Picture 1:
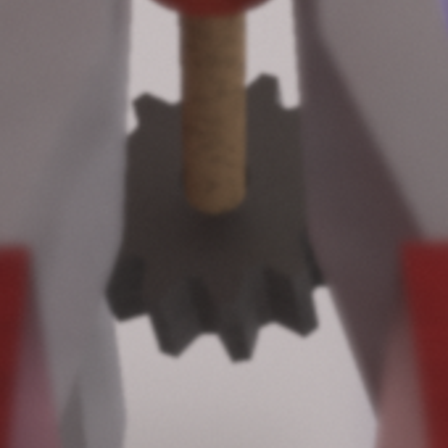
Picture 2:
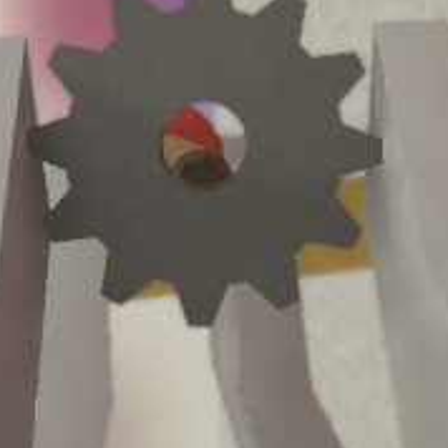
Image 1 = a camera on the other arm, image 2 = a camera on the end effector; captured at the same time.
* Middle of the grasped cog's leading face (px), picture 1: (213, 178)
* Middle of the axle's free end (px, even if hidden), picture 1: (214, 193)
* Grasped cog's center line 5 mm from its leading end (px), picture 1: (221, 209)
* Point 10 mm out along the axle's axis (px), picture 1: (215, 259)
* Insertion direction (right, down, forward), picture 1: [-0.02, -0.79, -0.61]
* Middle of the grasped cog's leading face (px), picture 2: (204, 143)
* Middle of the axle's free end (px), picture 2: (201, 183)
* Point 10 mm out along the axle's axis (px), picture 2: (219, 193)
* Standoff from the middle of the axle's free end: 2.1 mm
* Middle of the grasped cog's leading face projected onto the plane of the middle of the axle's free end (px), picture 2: (200, 142)
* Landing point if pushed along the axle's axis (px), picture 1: (213, 164)
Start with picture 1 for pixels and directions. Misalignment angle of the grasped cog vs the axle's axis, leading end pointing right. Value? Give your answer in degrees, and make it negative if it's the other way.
-8
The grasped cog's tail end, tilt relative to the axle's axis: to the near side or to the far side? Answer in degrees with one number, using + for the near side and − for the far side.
-2
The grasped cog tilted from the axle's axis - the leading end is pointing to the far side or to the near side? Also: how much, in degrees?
2° to the near side
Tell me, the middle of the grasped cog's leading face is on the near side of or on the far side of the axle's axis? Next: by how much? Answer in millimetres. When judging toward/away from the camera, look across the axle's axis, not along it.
3.5 mm to the far side
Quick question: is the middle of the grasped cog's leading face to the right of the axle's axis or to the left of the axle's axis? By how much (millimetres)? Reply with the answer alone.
0.1 mm left
